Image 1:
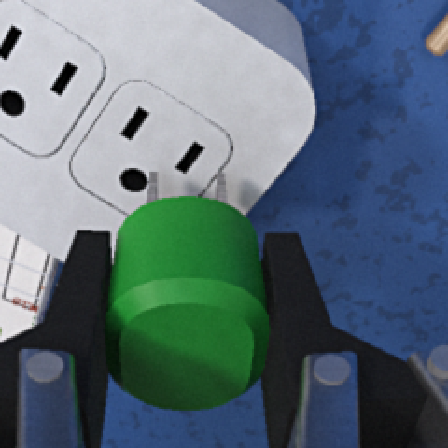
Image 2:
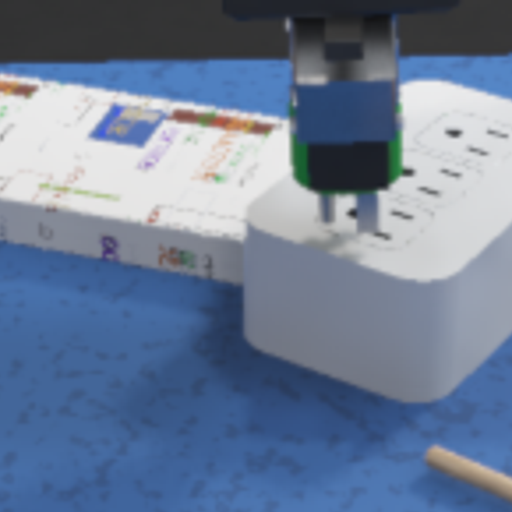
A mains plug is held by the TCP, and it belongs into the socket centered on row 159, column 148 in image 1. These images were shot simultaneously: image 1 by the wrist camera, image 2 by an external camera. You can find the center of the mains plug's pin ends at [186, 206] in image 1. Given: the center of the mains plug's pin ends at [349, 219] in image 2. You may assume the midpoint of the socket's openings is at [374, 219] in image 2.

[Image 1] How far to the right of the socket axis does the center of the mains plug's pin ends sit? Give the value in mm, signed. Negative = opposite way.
+9.4
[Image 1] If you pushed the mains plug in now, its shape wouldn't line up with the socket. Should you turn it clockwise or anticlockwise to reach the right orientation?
Turn it clockwise.
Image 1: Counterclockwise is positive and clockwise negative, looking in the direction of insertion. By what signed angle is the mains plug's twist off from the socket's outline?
+31°
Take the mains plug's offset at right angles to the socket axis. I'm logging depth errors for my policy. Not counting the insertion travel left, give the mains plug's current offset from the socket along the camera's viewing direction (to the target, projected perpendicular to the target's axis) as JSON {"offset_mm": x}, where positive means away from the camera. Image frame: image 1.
{"offset_mm": 5.5}
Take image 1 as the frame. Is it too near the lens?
No
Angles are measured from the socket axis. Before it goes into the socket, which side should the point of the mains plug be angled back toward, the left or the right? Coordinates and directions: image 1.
It should be angled back toward the right.
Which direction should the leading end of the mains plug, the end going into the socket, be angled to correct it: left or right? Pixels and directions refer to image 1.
right
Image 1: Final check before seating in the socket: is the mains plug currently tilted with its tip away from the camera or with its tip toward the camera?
It is tilted with its tip 3° toward the camera.
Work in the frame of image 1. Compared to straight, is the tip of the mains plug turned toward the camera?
Yes
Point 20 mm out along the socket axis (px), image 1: [130, 214]
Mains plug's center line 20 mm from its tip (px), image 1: [186, 274]
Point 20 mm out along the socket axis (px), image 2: [377, 156]
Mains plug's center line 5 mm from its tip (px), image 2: [348, 205]
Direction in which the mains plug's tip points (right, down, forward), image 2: [0.10, 0.82, 0.56]
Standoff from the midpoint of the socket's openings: 4.5 mm
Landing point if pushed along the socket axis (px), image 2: [348, 233]
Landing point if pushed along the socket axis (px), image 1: [188, 194]
